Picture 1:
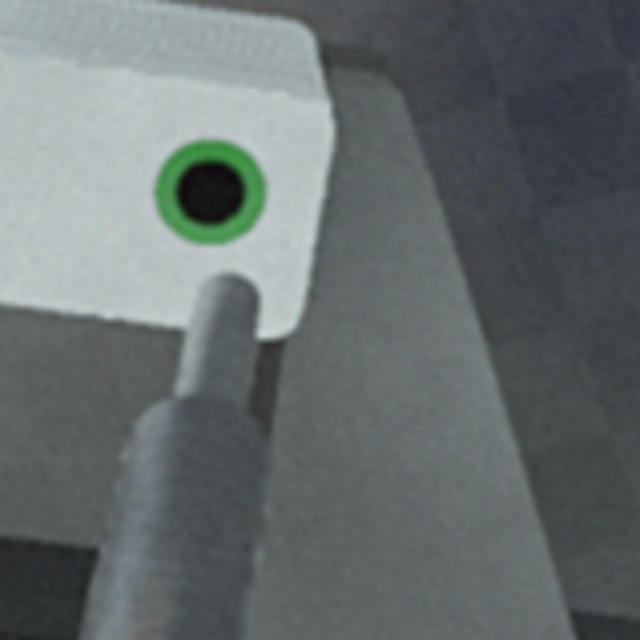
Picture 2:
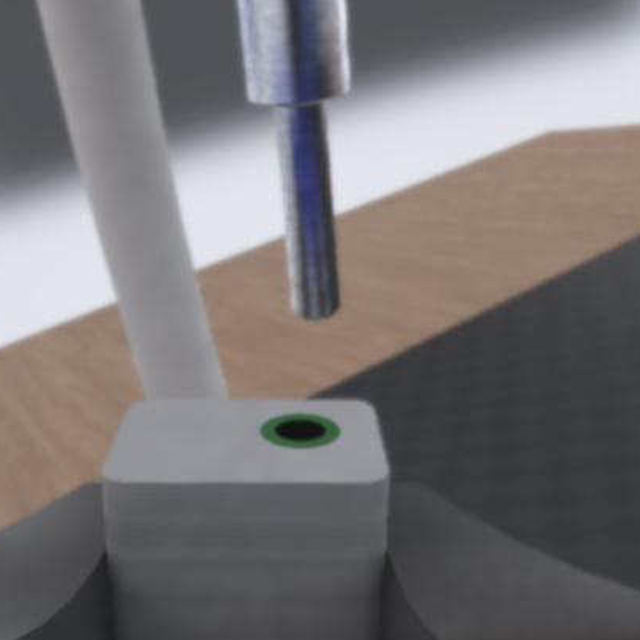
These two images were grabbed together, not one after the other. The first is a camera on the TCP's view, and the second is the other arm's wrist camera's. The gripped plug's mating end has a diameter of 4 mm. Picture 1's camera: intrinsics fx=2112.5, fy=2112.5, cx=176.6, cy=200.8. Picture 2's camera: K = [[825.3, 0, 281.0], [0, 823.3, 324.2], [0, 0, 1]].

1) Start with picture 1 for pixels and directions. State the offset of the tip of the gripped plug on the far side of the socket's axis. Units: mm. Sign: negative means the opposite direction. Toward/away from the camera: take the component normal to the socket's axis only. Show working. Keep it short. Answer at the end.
Picture 1: tip at (229, 297), socket at (210, 192)
Picture 2: tip at (317, 313), socket at (300, 430)
Let g be the gap along the axis, d the offset away from picture 1's camera, and s the offset to the right in picture 1
s ≈ 0.8 mm
In picture 1 it looks 6.2 mm out along the axis: 0.33 g + 0.94 d - 0.01 s = 6.2
In picture 2 it looks 9.7 mm out along the axis: 0.9 g - 0.42 d + 0.1 s = 9.7
Solving: g = 11.8 mm, d = 2.5 mm
=> 2.5
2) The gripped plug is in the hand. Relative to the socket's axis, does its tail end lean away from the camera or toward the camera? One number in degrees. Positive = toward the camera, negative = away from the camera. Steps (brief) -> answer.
Tip at (229, 297)
30 mm back along its center line: (173, 596)
If it were straight, that would be at (245, 543)
The difference has a component of 52.1 px away from the camera
At about 19.3 px/mm, that's 52.1 / 19.3 = 2.7 mm
Its tail end leans asin(2.7 / 30) = 5° that way, so its tip points toward the camera
=> -5
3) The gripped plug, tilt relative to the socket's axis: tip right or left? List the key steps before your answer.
Tip at (229, 297)
30 mm back along its center line: (173, 596)
If it were straight, that would be at (245, 543)
The difference has a component of 75.0 px left
At about 21.79 px/mm, that's 75.0 / 21.79 = 3.4 mm
Its tail end leans asin(3.4 / 30) = 7° that way, so its tip points right
=> Right
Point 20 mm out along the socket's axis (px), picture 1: (216, 311)
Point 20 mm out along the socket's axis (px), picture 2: (302, 211)
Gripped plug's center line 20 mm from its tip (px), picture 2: (296, 66)
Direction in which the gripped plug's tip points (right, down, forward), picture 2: [0.09, 0.91, 0.41]
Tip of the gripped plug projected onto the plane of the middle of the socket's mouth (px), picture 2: (315, 441)
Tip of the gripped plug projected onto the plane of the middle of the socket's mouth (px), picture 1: (224, 228)
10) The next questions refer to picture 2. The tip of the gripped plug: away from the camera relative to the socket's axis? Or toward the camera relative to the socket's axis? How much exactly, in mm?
Toward, 2.2 mm
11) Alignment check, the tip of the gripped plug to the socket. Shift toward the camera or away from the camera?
Away
